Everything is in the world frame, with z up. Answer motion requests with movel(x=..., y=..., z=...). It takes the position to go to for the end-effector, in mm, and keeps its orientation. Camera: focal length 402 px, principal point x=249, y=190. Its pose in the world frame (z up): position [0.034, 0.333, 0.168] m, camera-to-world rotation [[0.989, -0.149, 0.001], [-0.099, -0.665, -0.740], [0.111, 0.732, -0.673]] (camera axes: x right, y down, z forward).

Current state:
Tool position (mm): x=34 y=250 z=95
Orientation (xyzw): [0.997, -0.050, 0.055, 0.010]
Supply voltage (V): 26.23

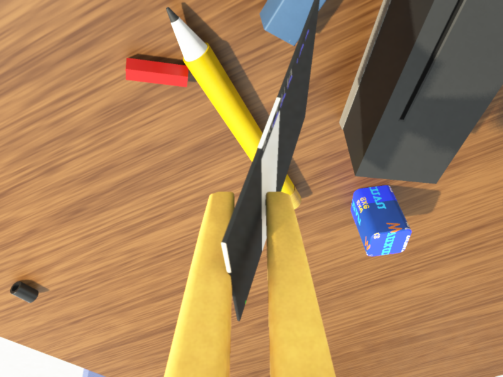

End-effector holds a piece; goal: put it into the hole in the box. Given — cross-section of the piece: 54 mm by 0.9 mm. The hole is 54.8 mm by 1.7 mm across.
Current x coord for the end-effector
34
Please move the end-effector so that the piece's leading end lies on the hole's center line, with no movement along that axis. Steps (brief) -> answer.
Now at x=34 y=250 z=95
Move by x=44 y=-6 z=5
x: 34 + 44 = 78
y: 250 - 6 = 244
z: 95 + 5 = 100
Final answer: movel(x=78, y=244, z=100)
